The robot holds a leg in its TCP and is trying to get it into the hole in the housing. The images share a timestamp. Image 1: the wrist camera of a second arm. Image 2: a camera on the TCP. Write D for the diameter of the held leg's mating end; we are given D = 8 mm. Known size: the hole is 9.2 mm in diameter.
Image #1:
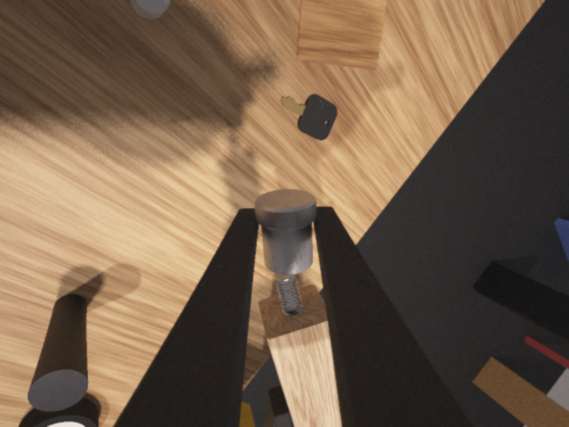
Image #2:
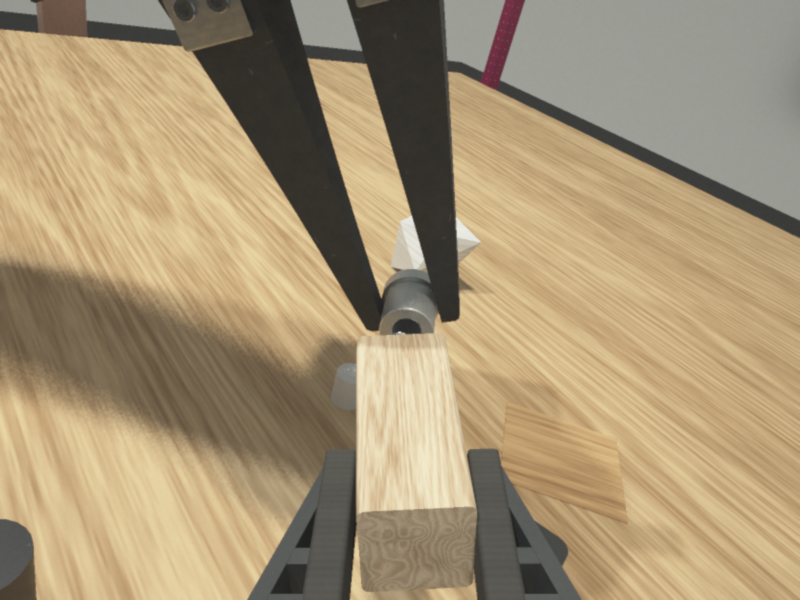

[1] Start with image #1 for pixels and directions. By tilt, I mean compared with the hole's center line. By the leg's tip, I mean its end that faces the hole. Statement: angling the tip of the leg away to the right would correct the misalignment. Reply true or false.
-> true
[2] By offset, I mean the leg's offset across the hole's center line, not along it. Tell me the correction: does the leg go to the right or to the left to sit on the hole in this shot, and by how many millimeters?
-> To the right, 1.8 millimeters
